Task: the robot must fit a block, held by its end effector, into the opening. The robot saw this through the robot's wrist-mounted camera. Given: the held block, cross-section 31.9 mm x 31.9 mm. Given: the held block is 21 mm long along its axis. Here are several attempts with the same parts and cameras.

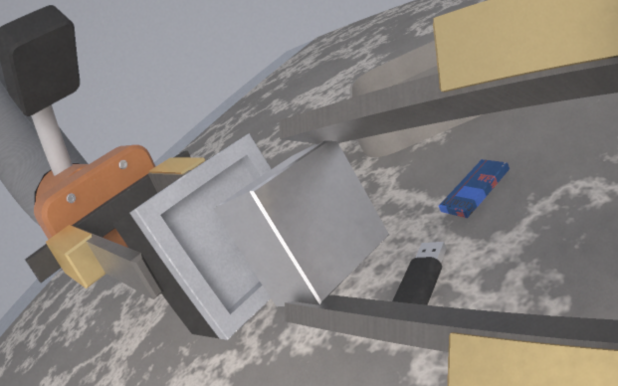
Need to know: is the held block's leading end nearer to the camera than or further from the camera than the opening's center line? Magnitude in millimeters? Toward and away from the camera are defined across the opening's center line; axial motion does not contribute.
Further, 1 mm

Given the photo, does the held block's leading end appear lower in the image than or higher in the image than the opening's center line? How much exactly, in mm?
Lower, 3 mm

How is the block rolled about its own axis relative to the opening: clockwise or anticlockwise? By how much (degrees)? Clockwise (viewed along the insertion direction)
Clockwise, 2 deg

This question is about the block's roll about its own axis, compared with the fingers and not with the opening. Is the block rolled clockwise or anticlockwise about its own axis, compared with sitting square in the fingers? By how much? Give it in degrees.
Anticlockwise, 30 deg
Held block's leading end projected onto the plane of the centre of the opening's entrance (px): (243, 238)
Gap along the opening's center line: 24 mm

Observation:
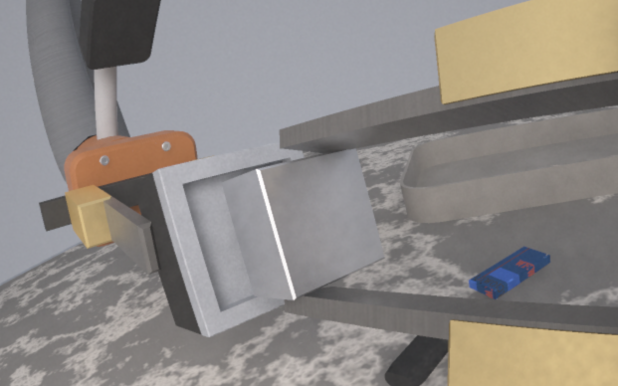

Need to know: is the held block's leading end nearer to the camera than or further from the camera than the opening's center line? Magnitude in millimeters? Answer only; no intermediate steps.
Further, 3 mm

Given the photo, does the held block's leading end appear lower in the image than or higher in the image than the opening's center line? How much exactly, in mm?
Higher, 1 mm

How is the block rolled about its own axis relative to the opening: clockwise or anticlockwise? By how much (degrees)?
0 deg

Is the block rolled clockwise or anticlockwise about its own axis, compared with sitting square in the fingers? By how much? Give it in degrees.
Anticlockwise, 15 deg
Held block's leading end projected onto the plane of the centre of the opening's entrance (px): (264, 227)
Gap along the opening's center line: 12 mm

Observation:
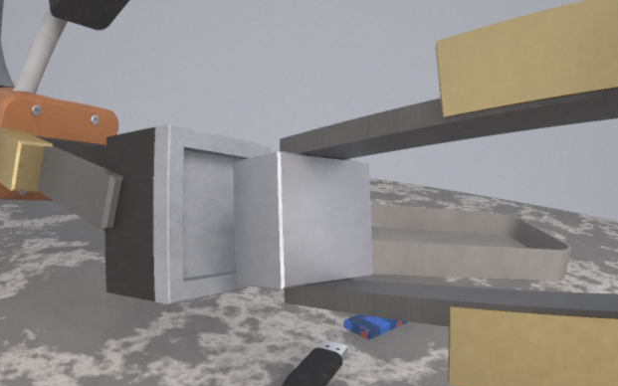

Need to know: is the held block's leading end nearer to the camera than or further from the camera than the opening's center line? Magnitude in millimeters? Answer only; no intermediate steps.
Nearer, 2 mm

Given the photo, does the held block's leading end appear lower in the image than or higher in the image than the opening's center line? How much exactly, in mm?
Lower, 2 mm

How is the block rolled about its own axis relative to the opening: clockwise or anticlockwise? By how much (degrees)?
0 deg

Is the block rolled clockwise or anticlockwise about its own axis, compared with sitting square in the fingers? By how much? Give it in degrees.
0 deg
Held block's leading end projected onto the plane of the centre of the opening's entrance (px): (221, 221)
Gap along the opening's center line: 22 mm

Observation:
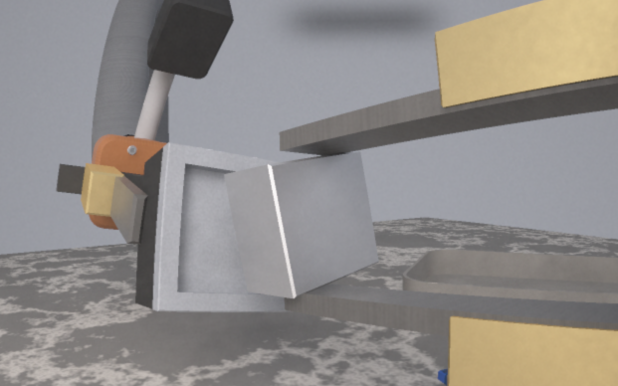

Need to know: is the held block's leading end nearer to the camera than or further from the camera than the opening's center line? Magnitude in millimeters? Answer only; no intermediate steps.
Further, 5 mm

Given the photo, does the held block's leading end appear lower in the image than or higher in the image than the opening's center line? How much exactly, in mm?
Higher, 1 mm

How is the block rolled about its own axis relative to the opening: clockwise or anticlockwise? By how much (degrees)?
Anticlockwise, 18 deg

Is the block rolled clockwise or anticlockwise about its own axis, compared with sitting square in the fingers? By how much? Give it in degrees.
Anticlockwise, 11 deg
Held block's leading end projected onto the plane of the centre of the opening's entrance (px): (252, 226)
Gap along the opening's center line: 18 mm

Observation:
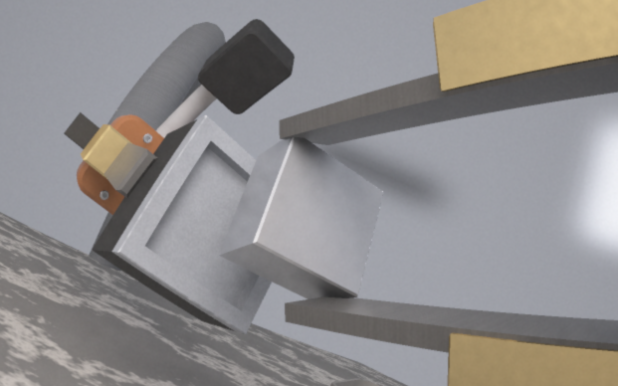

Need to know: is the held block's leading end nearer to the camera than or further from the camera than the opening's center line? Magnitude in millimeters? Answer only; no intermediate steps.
Further, 8 mm

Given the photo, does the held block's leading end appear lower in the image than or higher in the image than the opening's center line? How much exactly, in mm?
Lower, 1 mm

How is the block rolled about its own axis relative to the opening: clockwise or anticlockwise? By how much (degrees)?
Anticlockwise, 6 deg

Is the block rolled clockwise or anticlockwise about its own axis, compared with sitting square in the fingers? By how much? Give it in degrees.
Clockwise, 29 deg
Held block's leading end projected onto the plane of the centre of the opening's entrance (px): (247, 230)
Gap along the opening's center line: 19 mm

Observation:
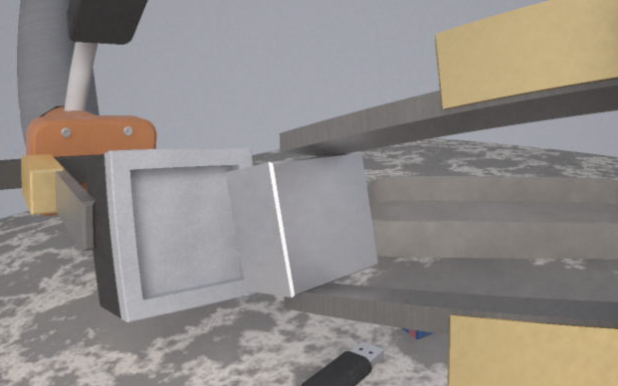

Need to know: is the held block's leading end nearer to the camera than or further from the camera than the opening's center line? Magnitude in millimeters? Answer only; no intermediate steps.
Further, 15 mm

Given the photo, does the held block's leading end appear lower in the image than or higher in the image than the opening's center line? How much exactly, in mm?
Higher, 2 mm

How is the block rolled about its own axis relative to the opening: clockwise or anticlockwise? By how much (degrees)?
Anticlockwise, 5 deg

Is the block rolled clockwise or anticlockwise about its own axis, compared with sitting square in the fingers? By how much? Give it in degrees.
Anticlockwise, 10 deg
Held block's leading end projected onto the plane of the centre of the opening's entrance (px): (233, 221)
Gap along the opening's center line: 25 mm

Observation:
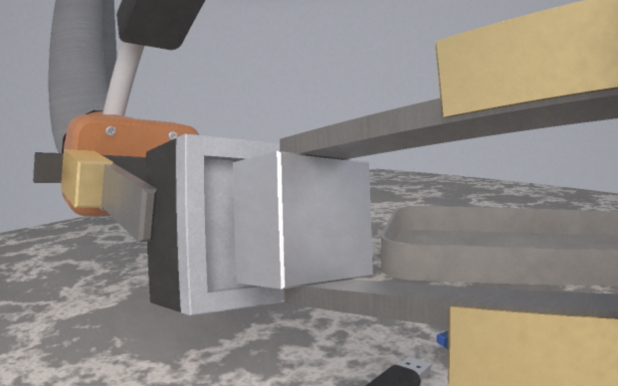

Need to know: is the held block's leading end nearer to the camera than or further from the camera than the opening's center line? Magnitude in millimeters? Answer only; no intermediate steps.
0 mm

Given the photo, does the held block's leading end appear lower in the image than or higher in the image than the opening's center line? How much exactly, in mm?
0 mm

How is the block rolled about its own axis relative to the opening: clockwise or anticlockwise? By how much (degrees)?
0 deg

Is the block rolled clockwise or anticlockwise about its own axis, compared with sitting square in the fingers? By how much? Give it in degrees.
0 deg
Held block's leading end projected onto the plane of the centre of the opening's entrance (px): (261, 222)
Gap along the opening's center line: 10 mm
